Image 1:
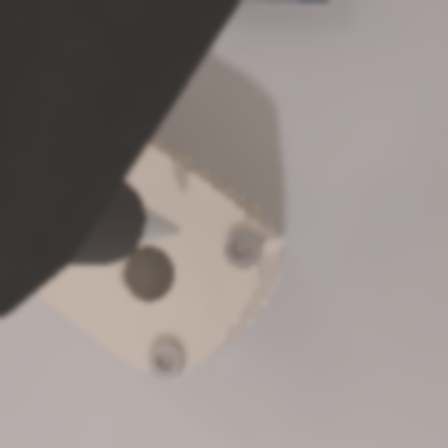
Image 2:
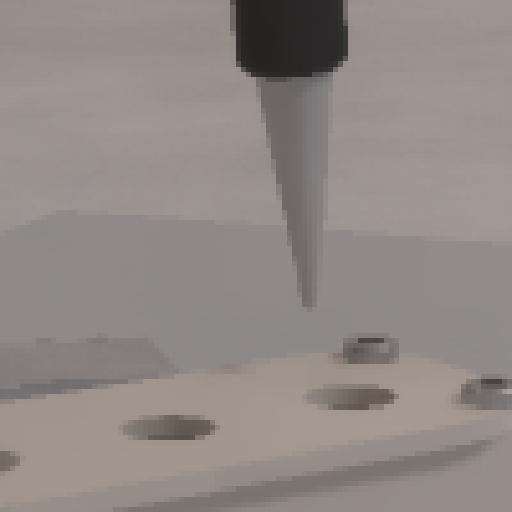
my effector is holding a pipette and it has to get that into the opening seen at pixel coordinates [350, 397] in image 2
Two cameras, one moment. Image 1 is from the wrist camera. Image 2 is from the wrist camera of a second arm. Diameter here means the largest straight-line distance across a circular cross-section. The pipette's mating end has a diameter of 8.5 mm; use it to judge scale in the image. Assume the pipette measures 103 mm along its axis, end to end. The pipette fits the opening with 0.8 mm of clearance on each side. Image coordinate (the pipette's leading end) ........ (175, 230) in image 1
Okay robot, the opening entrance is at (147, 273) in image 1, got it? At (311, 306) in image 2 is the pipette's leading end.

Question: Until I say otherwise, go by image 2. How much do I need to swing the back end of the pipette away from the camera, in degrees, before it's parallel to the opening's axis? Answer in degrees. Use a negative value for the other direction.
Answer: 3

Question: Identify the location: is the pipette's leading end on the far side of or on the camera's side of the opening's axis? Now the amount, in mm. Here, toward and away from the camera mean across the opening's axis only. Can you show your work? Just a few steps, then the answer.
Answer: Image 2: tip at (311, 306), opening at (350, 397)
Image 1: tip at (175, 230), opening at (147, 273)
Let g be the gap along the axis, d the offset away from image 2's camera, and s the offset to the right in image 2
s ≈ -4.2 mm
In image 2 it looks 10.0 mm out along the axis: 0.97 g + 0.25 d = 10.0
In image 1 it looks -5.5 mm out along the axis: 0.3 g - 0.92 d - 0.24 s = -5.5
Solving: g = 7.8 mm, d = 9.6 mm
=> Far side, 9.6 mm

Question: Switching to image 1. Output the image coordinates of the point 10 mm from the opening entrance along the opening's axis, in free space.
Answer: (129, 276)

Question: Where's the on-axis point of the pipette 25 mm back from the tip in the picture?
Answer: (111, 220)

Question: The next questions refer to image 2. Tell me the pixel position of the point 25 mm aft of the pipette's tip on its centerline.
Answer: (294, 82)

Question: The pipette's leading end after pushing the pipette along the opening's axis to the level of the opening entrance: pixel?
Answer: (311, 375)

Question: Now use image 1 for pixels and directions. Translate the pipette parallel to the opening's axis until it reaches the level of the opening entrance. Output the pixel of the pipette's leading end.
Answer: (187, 230)
